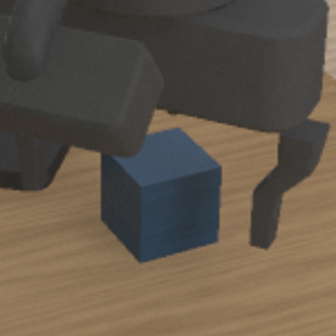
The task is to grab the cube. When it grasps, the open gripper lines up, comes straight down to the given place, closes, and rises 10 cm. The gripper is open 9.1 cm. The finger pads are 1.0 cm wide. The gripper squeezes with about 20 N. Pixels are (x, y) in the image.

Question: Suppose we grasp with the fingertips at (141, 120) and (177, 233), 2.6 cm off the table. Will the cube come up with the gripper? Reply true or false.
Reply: true
